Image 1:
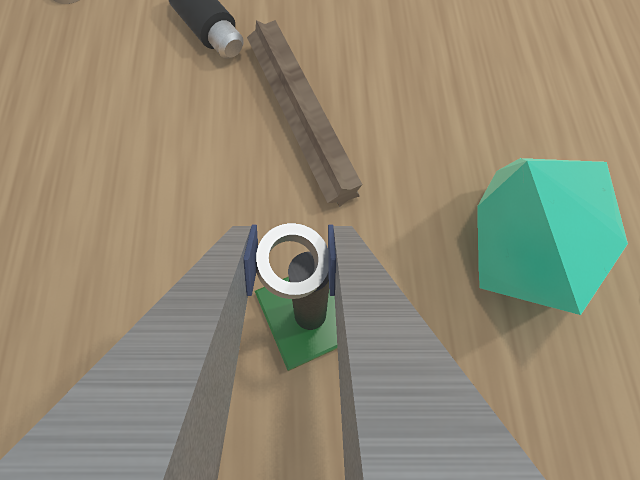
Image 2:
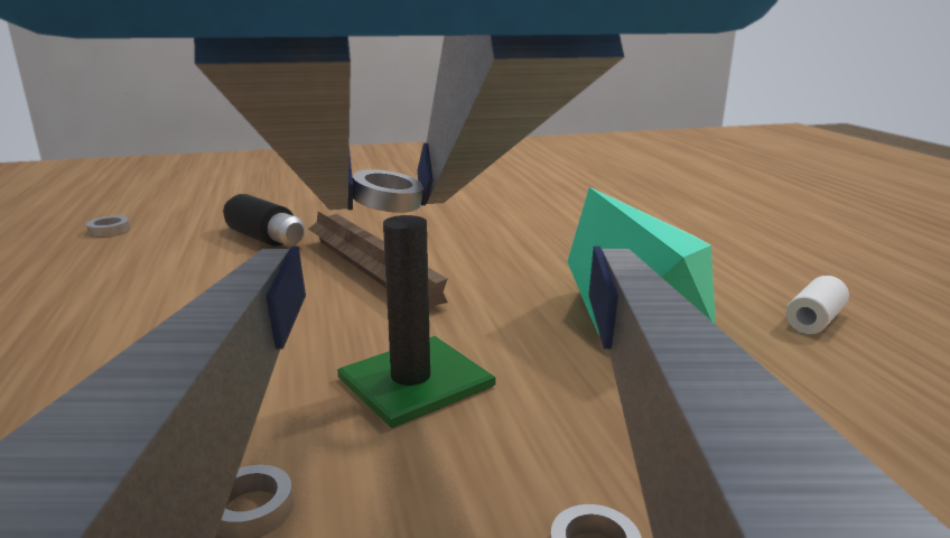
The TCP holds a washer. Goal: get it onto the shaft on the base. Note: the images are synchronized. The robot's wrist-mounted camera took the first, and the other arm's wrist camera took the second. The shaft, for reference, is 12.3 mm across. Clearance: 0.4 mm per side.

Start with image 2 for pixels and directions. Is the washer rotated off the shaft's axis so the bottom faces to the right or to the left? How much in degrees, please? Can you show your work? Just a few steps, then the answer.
Bottom at (386, 199)
10 mm back along its center line: (391, 165)
If it were straight, that would be at (384, 164)
The difference has a component of 7.0 px to the right
At about 3.74 px/mm, that's 7.0 / 3.74 = 1.9 mm
Its top leans asin(1.9 / 10) = 11° that way, so its bottom points to the left
Answer: left, 11°
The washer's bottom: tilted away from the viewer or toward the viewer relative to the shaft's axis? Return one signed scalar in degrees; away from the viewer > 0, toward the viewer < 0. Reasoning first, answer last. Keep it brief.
If it were straight, the washer would be seen about 74° from end-on
It's seen about 72° from end-on
Its top leans 74 - 72 = 2° toward the viewer, so its bottom points away from the viewer
Answer: 2
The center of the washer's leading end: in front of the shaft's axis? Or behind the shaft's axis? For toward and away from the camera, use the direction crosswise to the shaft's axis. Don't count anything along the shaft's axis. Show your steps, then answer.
Image 2: bottom at (386, 199), shaft at (404, 221)
Image 1: bottom at (290, 264), shaft at (309, 271)
Let g be the gap along the axis, d the offset away from image 2's camera, and s the offset to the right in image 2
s ≈ -5.0 mm
In image 2 it looks 6.2 mm out along the axis: 0.95 g + 0.31 d = 6.2
In image 1 it looks 2.1 mm out along the axis: 0.33 g + 0.94 d - 0.11 s = 2.1
Solving: g = 6.8 mm, d = -0.7 mm
Answer: in front
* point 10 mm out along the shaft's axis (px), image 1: (309, 259)
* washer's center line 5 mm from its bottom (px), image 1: (293, 258)
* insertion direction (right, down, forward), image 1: [0.00, 0.39, 0.92]
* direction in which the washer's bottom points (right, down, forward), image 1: [-0.18, 0.33, 0.93]
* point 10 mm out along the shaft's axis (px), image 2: (403, 187)
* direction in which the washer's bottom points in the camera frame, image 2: [-0.19, 0.90, 0.39]
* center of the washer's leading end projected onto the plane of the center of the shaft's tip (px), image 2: (387, 223)
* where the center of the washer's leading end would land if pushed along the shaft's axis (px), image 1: (291, 272)
